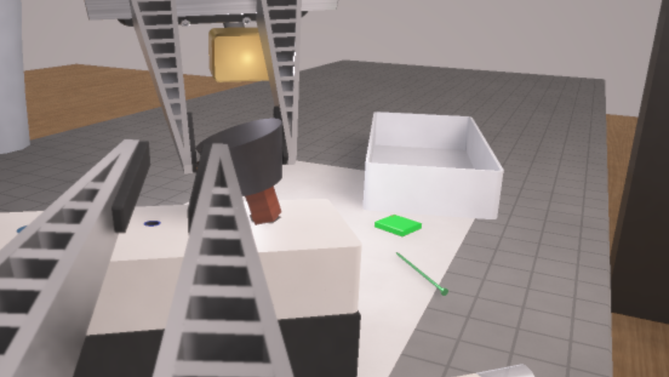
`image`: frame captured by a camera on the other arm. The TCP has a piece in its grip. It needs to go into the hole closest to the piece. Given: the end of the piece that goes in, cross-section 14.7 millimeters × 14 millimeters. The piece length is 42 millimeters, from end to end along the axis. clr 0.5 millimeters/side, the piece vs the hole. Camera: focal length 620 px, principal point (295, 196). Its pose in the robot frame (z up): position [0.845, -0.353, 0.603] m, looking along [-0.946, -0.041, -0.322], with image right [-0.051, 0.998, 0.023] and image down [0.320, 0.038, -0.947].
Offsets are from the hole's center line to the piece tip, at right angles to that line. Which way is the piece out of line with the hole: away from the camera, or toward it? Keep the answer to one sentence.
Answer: It is out of line toward the camera.
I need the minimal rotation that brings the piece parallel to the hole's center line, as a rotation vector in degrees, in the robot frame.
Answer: [-17, -4, 0]
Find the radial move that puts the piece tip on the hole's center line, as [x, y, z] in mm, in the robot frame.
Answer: [-5.3, -1.4, 0.0]
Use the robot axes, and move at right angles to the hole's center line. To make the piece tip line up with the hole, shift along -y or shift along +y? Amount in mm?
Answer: 1.4 mm -y
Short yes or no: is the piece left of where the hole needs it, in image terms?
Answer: No
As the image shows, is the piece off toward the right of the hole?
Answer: Yes
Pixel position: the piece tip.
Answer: (266, 217)
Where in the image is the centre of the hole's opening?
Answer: (264, 217)
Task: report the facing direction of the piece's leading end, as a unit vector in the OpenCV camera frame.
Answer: [0.28, 0.89, 0.35]
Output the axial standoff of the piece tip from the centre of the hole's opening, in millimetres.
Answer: 2.0
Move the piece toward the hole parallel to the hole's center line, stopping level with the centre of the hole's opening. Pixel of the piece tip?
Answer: (266, 221)
